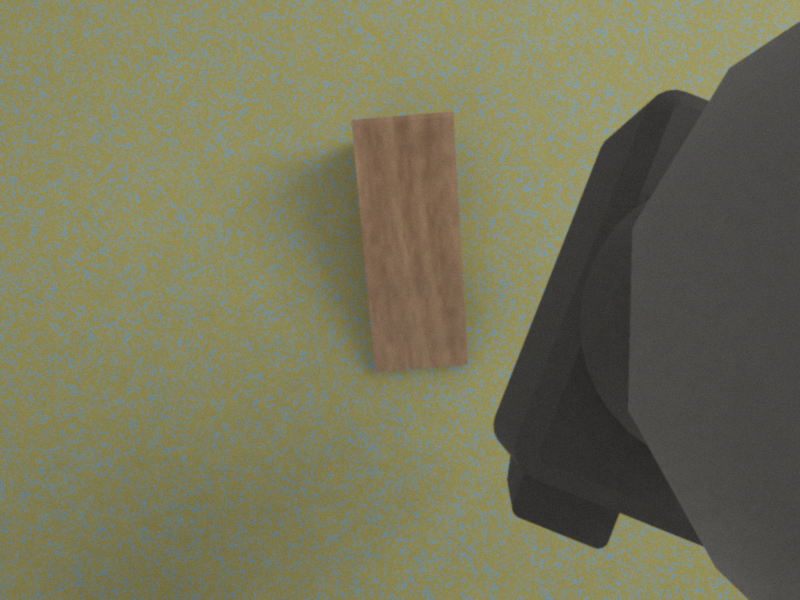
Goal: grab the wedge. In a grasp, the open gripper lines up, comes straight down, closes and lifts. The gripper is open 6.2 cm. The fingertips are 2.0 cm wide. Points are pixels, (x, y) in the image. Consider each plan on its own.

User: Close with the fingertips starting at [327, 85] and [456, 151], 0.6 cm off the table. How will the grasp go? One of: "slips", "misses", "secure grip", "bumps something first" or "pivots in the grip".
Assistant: bumps something first

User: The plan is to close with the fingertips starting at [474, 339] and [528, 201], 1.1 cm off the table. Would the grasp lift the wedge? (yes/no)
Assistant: no

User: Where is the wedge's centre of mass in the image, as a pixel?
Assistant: [409, 216]

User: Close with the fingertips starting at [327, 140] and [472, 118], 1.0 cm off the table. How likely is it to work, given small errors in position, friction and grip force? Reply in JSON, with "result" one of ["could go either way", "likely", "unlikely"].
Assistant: {"result": "likely"}

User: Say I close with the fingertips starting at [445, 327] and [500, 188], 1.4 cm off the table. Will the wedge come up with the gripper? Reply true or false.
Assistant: false

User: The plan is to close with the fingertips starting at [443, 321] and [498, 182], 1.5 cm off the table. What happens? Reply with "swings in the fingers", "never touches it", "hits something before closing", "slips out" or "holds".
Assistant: slips out

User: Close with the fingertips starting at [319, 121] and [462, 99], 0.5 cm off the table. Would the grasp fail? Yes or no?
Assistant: Yes

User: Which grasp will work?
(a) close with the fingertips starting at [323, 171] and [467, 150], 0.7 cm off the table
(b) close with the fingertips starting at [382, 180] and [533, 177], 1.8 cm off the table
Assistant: (a)
